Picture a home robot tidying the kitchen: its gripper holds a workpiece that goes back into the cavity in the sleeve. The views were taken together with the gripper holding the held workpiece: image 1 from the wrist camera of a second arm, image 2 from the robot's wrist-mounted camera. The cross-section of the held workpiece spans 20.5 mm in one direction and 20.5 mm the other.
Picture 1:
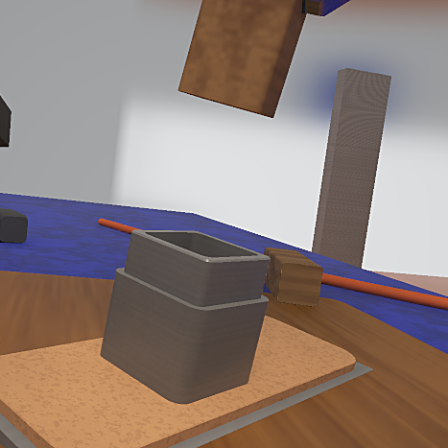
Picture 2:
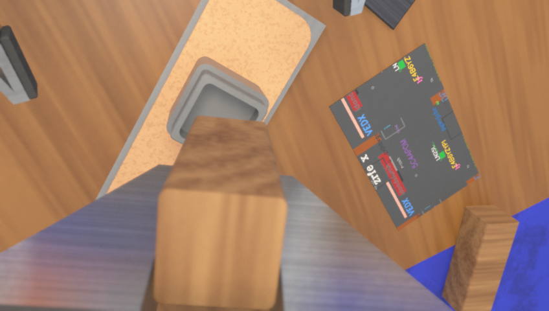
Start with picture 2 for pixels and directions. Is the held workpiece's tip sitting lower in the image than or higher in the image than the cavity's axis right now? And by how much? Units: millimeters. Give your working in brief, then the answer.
Tip at (228, 153), cavity at (219, 123)
Gap along the axis ≈ 34.8 mm
Pushed straight in, it lands at (222, 122)
Its miss has a component of 0.1 px up in the image
Scale that way ≈ 2.71 px/mm
Offset = 0.1 / 2.71 = 0.0 mm
Answer: 0.0 mm
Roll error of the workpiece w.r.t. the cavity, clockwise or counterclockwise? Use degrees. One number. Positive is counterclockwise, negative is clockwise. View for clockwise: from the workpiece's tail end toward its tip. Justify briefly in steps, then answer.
Across its tip, its midline runs from (192, 150) to (263, 156)
Matched to the cavity, that would run from (196, 136) to (259, 170)
So it's rolled about 24° counterclockwise
Answer: +24
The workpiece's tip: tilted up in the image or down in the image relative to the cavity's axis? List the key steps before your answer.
Tip at (228, 153)
50 mm back along its center line: (221, 226)
If it were straight, that would be at (244, 237)
The difference has a component of 12.2 px up in the image
At about 4.8 px/mm, that's 12.2 / 4.8 = 2.5 mm
Its tail end leans asin(2.5 / 50) = 3° that way, so its tip points down in the image
Answer: down
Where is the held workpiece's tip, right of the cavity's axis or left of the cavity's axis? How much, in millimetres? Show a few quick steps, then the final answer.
Tip at (228, 153), cavity at (219, 123)
Gap along the axis ≈ 34.8 mm
Pushed straight in, it lands at (222, 122)
Its miss has a component of 3.1 px right
Scale that way ≈ 2.81 px/mm
Offset = 3.1 / 2.81 = 1.1 mm
Answer: right, 1.1 mm
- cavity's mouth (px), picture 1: (201, 243)
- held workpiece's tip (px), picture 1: (227, 105)
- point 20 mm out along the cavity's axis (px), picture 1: (218, 166)
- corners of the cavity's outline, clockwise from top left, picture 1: (141, 231), (197, 232), (261, 255), (207, 257)
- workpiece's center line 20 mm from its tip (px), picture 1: (252, 21)
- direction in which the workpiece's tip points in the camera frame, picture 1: [-0.27, 0.93, 0.23]
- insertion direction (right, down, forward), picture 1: [-0.20, 0.96, 0.17]
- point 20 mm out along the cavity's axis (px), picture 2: (222, 139)
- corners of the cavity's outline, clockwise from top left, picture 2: (206, 80), (261, 111), (231, 162), (176, 134)
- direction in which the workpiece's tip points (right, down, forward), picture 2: [-0.07, -0.27, 0.96]
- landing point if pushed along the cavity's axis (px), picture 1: (197, 242)
